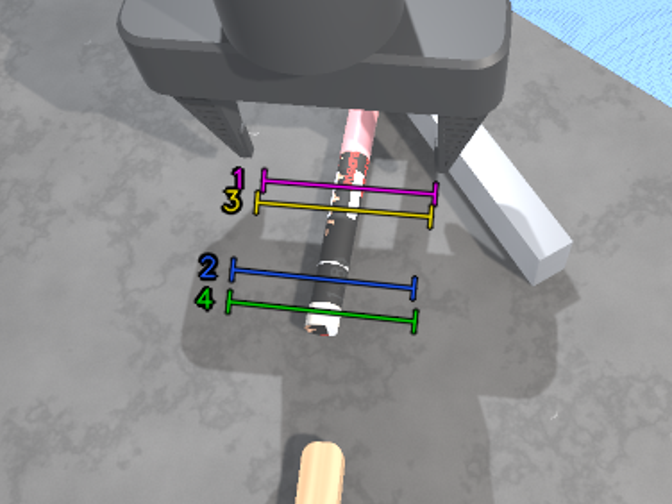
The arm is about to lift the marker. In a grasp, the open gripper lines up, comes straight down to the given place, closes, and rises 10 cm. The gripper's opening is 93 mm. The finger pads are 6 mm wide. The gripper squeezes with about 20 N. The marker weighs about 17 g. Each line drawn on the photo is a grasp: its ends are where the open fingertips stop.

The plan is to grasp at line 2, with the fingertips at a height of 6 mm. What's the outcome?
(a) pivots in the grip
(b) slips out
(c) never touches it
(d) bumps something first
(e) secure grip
e
